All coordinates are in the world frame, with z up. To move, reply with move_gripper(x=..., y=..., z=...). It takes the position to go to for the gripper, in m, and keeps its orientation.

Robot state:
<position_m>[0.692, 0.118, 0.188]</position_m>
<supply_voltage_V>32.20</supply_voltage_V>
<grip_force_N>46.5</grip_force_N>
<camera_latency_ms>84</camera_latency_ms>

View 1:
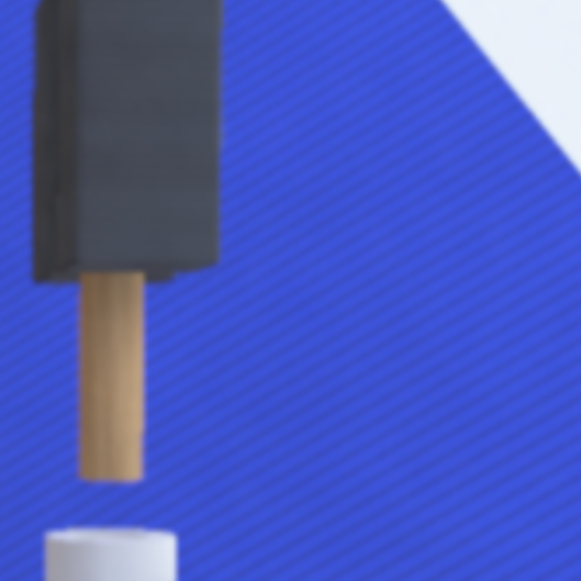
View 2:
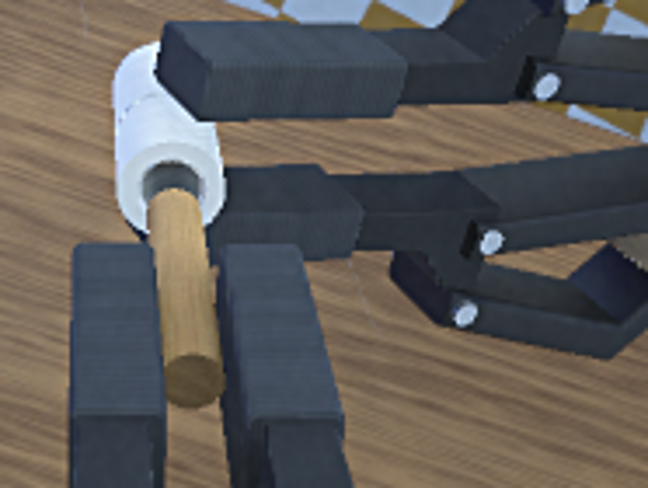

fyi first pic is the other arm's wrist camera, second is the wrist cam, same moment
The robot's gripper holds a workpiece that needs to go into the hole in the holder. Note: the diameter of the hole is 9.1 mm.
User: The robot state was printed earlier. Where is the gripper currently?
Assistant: [0.692, 0.118, 0.188]
